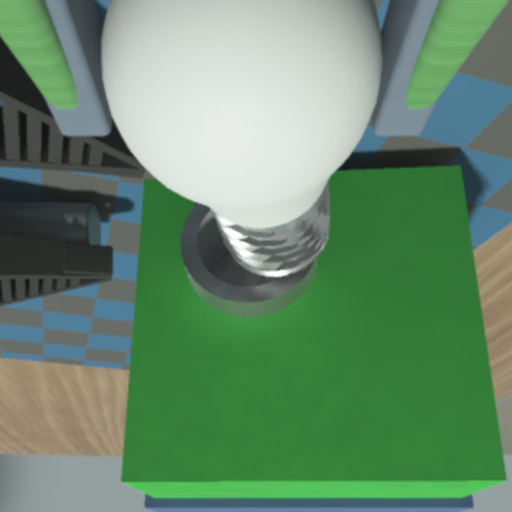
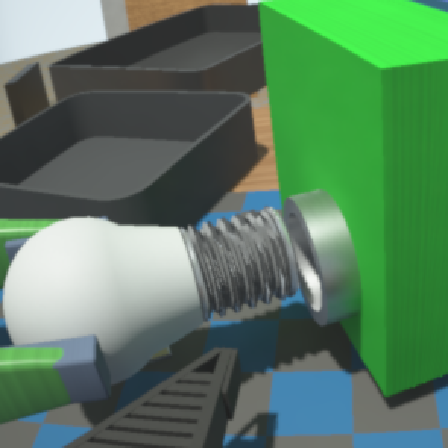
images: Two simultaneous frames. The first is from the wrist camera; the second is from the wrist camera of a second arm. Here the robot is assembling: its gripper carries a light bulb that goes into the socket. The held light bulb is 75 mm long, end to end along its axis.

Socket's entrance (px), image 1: [249, 238]
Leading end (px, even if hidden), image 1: [276, 230]
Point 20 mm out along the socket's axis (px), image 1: [243, 191]
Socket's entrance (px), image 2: [303, 262]
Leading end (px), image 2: [281, 251]
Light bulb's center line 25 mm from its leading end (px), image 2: [192, 275]
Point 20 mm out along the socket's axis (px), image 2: [229, 282]
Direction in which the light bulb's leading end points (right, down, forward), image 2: [0.89, -0.23, 0.40]
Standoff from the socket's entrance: 3.8 mm
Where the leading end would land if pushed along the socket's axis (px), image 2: [295, 247]
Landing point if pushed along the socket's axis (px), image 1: [277, 238]
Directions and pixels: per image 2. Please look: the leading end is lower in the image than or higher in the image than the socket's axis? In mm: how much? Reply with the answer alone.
4.3 mm higher
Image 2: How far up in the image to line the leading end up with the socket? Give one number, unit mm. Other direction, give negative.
-4.3
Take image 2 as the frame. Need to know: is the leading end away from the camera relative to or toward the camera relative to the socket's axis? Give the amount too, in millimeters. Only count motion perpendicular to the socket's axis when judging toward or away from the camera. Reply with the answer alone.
5.5 mm away
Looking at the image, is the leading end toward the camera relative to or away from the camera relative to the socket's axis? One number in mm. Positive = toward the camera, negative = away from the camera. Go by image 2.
-5.5
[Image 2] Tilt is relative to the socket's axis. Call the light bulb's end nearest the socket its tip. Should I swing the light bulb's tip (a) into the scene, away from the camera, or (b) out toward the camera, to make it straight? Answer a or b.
b
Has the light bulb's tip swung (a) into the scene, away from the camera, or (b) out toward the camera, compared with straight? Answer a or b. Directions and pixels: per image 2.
a
